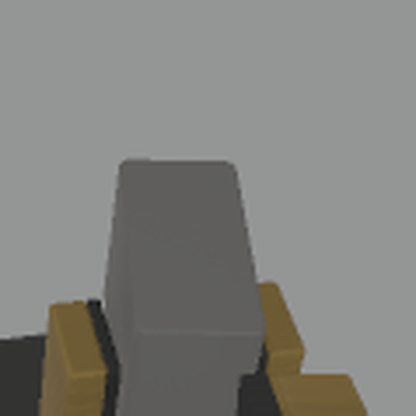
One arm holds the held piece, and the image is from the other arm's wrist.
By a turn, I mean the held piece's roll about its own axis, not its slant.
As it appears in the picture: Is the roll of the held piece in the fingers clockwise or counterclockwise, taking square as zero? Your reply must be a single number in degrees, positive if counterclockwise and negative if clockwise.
-9

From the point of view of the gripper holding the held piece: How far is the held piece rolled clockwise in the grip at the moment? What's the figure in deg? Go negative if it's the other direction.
-9

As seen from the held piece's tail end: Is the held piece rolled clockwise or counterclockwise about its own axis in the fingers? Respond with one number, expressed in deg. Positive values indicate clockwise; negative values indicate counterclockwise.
-9

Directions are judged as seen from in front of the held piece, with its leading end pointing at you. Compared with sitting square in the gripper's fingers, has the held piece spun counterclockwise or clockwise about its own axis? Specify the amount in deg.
Clockwise, 9 deg
